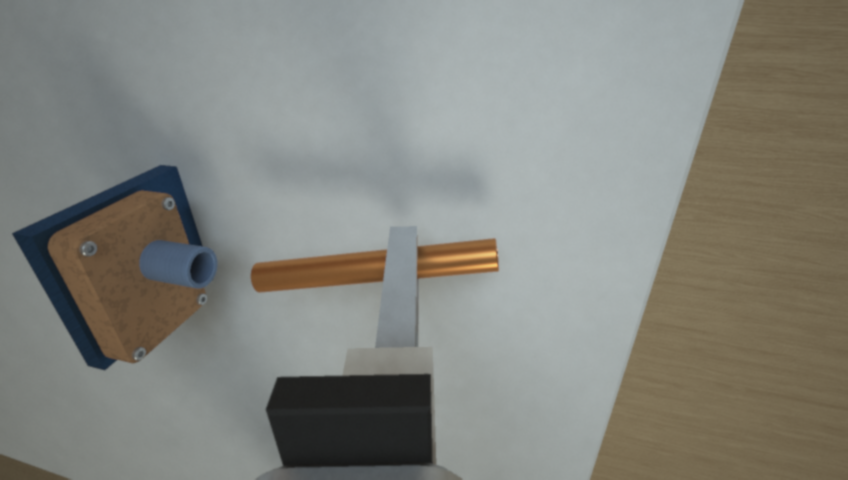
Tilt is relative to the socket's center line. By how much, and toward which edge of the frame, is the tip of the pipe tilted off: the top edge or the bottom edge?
14° toward the bottom edge
